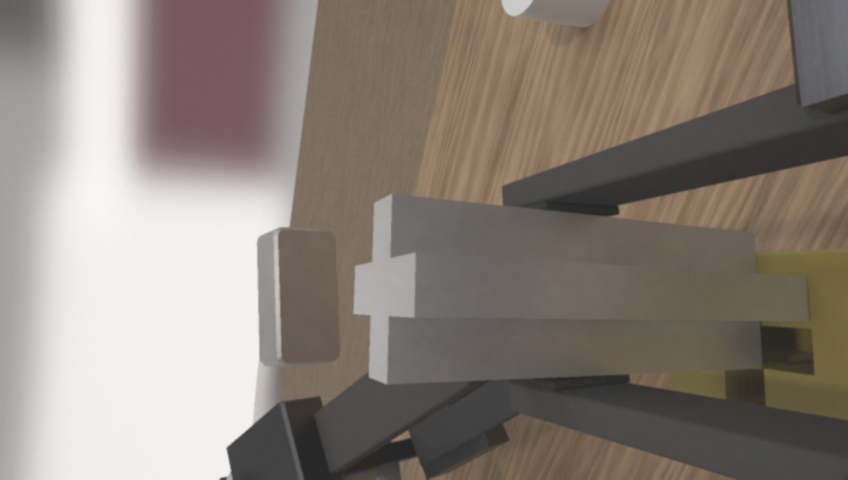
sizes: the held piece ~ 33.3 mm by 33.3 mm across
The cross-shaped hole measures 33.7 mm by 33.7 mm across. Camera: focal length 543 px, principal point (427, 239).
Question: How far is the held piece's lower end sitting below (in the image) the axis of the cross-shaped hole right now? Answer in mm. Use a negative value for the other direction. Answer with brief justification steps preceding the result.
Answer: Tip at (739, 299), cross-shaped hole at (742, 344)
Gap along the axis ≈ 1.1 mm
Pushed straight in, it lands at (742, 299)
Its miss has a component of 45.3 px up in the image
Scale that way ≈ 4.01 px/mm
Offset = 45.3 / 4.01 = 11.3 mm
Answer: -11.3
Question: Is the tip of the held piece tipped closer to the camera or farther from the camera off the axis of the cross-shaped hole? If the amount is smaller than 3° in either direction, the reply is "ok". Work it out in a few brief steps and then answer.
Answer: If it were straight, the held piece would be seen about 34° from end-on
It's seen about 36° from end-on
Its back end leans 36 - 34 = 2° farther from the camera, so its tip points closer to the camera
Answer: ok
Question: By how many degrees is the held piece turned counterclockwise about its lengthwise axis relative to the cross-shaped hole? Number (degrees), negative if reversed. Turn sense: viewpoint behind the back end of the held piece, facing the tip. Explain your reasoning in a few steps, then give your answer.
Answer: Across its tip, its midline runs from (735, 234) to (743, 366)
Matched to the cross-shaped hole, that would run from (738, 234) to (740, 366)
So it's rolled about 2° counterclockwise
Answer: 2
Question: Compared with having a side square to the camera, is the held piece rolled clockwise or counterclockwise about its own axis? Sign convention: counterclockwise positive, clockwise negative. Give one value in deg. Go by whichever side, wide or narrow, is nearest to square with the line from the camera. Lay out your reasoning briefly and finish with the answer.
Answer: Across its tip, its midline runs from (735, 234) to (743, 366)
Square to the camera, that would run from (738, 234) to (740, 366)
So it's rolled about 2° counterclockwise
Answer: 2
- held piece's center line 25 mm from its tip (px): (667, 297)
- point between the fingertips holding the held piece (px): (539, 294)
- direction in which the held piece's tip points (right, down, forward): [0.91, 0.07, 0.40]
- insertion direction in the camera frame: [0.90, 0.02, 0.44]
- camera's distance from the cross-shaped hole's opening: 16.2 cm
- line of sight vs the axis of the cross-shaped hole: 35°
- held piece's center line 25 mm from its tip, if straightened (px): (670, 302)
